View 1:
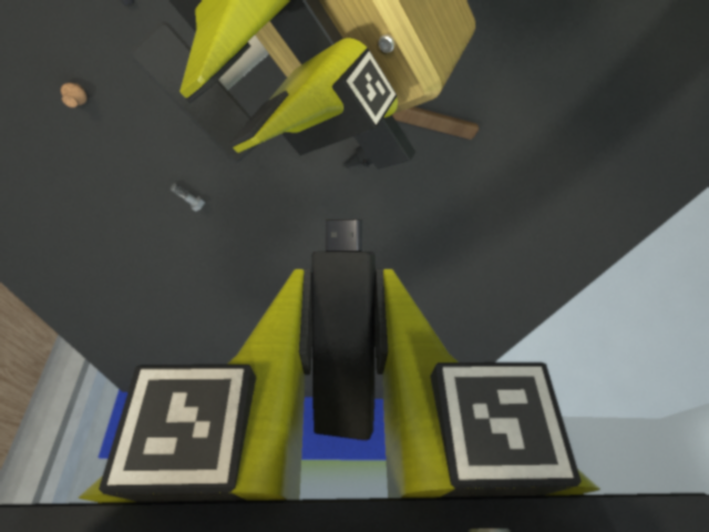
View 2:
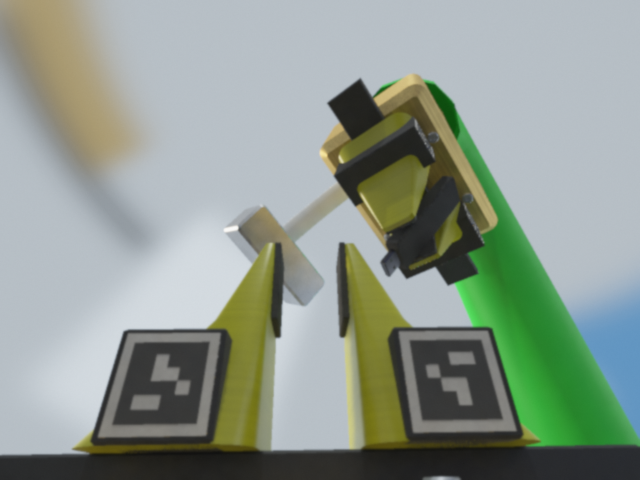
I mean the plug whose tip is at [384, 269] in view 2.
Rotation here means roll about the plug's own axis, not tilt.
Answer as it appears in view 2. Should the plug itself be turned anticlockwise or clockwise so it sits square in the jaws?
anticlockwise
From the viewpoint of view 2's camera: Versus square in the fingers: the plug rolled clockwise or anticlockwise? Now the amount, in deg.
clockwise, 17°
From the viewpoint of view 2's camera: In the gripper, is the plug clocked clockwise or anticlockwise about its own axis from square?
clockwise
